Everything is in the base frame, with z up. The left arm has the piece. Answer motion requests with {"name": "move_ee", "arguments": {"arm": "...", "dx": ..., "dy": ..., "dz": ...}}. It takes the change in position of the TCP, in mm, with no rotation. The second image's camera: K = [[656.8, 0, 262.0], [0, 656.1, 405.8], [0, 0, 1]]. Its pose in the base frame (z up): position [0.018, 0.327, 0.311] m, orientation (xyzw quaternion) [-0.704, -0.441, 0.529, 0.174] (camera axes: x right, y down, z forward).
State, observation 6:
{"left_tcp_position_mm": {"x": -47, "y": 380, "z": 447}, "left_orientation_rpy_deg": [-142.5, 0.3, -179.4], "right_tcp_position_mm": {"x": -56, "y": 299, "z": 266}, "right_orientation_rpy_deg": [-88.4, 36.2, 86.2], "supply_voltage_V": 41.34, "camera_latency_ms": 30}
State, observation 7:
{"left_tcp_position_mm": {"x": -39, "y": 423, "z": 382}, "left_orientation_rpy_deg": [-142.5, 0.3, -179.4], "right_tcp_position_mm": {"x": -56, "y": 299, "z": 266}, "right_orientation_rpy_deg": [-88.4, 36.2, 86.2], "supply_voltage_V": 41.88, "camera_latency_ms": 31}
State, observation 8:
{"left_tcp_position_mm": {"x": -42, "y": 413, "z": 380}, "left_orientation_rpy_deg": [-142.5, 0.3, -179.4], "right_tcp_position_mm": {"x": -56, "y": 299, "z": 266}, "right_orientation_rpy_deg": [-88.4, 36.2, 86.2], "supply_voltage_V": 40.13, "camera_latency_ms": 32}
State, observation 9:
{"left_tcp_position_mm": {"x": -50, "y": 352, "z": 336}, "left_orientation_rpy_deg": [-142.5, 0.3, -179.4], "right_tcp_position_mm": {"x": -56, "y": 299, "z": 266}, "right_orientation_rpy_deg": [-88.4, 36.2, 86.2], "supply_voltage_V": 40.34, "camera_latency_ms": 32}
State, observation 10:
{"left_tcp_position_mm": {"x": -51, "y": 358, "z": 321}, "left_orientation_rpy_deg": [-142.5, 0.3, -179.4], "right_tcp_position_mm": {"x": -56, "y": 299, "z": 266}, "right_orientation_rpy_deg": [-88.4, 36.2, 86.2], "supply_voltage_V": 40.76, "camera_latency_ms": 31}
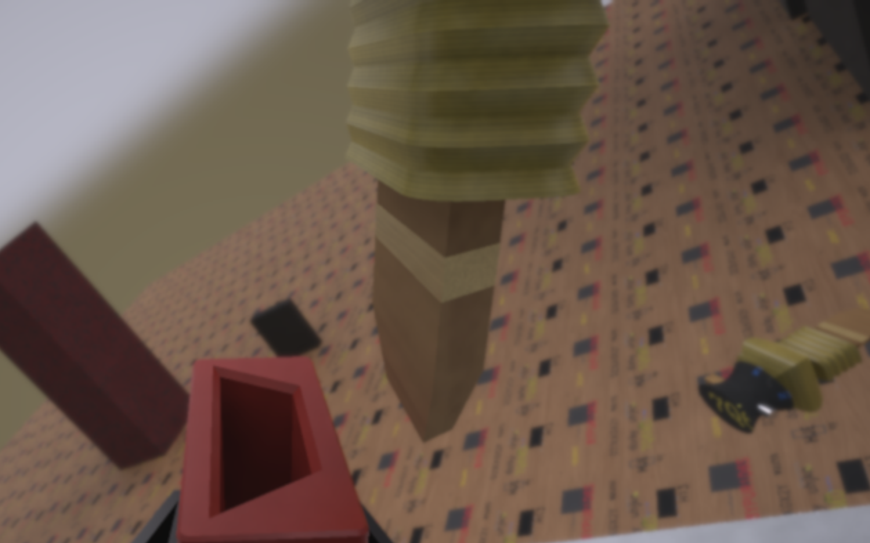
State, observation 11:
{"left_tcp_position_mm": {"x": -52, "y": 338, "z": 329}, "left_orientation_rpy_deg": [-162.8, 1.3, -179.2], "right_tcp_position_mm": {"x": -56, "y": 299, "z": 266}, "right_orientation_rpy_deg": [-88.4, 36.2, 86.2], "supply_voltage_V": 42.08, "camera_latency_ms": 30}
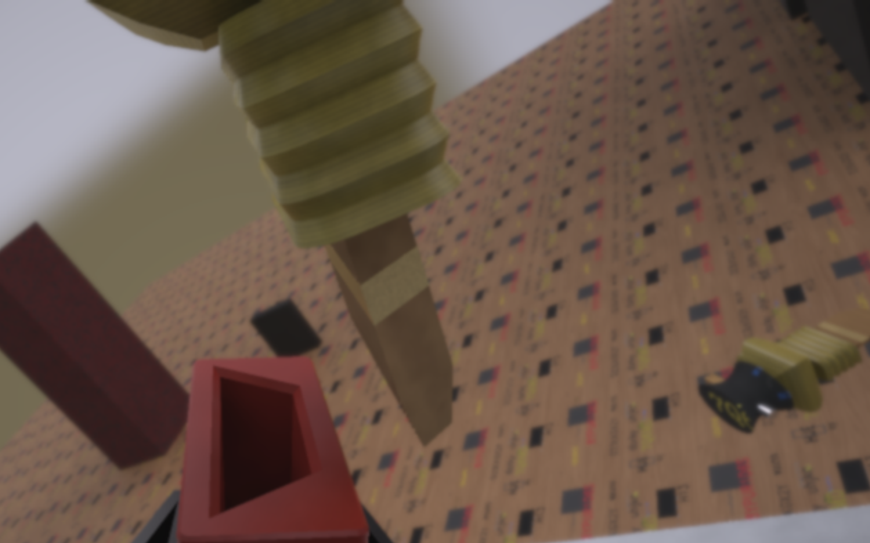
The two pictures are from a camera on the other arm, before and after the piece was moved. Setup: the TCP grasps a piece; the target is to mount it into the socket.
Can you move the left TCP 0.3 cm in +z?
{"name": "move_ee", "arguments": {"arm": "left", "dx": 0, "dy": 0, "dz": 3}}
